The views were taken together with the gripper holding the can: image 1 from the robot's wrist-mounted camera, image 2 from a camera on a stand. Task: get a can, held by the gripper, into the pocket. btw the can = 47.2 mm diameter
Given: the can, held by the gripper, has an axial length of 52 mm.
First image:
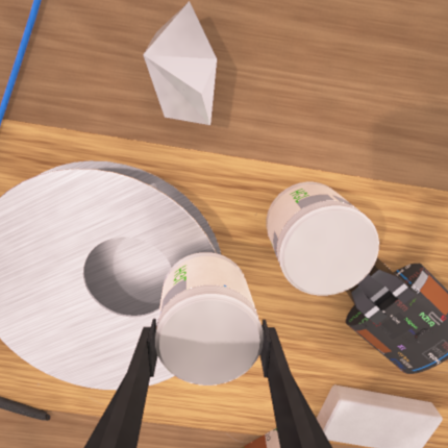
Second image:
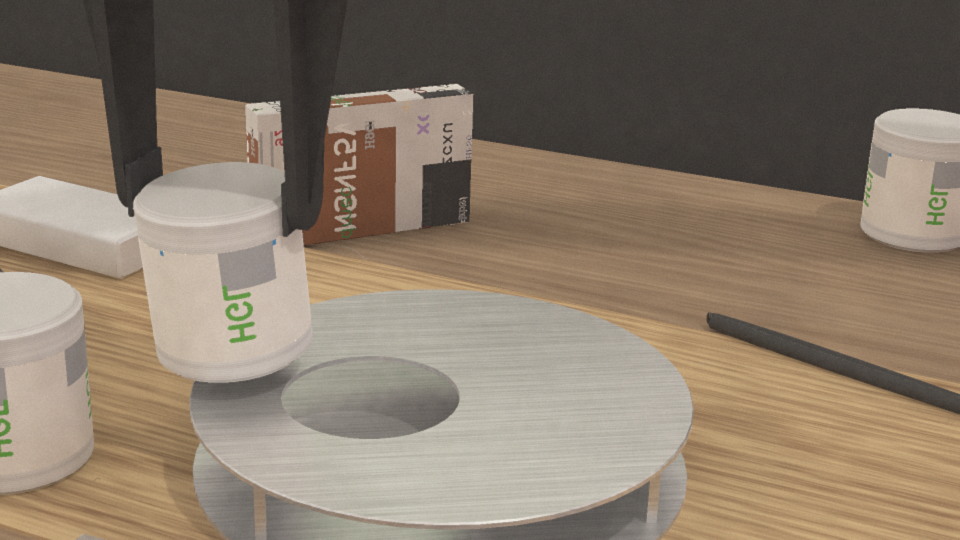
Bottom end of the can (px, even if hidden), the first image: (205, 289)
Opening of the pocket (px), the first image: (128, 279)
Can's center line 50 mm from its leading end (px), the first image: (209, 341)
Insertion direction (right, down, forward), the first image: [0.01, -0.43, 0.90]
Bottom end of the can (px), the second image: (236, 347)
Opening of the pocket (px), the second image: (371, 395)
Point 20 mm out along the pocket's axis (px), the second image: (371, 334)
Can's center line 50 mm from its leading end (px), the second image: (215, 195)
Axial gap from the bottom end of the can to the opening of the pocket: 7.2 mm
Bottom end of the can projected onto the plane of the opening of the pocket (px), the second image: (236, 369)
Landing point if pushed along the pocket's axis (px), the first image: (205, 283)

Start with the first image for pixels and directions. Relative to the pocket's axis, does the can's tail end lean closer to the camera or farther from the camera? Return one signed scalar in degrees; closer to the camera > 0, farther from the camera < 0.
4

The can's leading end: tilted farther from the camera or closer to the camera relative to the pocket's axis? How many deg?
Farther, 4 degrees

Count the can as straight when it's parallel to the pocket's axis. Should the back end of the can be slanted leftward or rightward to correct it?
It should be slanted leftward.

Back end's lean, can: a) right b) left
a
